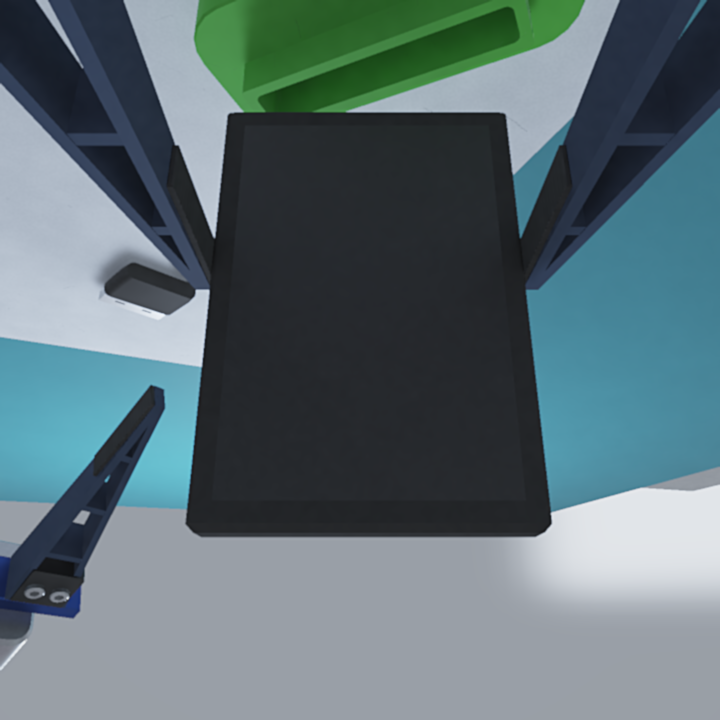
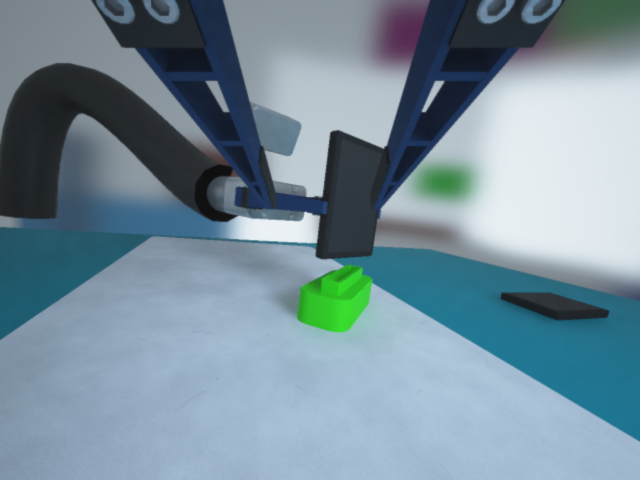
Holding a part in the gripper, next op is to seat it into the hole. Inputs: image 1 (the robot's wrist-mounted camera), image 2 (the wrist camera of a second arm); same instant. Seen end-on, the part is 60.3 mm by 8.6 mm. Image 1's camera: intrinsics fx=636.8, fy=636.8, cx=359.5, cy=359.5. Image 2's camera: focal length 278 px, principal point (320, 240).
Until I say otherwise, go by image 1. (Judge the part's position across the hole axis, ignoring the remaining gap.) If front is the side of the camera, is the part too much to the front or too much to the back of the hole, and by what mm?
Too much to the back, 1.6 mm.
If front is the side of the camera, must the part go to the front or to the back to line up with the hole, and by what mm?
To the front, 1.6 mm.
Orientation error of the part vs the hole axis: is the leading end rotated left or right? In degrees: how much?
0°
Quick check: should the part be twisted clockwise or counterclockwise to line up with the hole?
counterclockwise
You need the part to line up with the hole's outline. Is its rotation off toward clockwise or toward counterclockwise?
It's off toward clockwise.
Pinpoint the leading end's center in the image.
(366, 122)
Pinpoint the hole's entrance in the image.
(381, 70)
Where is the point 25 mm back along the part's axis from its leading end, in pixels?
(367, 216)
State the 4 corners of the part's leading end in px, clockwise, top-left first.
(233, 112), (499, 112), (494, 131), (238, 131)
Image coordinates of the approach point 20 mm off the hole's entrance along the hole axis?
(382, 140)
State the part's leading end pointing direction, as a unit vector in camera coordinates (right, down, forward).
[0.00, -0.92, 0.38]
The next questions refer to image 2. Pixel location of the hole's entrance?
(344, 272)
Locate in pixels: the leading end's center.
(345, 256)
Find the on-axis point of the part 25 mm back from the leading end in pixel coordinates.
(350, 225)
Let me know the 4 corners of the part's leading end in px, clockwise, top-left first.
(316, 257), (364, 254), (370, 256), (322, 259)
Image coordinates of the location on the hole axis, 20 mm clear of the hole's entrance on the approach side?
(348, 248)
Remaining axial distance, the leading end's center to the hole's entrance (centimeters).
1.33 cm
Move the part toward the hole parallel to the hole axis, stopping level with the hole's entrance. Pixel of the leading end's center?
(343, 273)
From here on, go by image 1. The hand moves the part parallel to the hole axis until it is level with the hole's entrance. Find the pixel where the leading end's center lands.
(366, 76)
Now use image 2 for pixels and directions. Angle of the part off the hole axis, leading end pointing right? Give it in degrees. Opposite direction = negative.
0
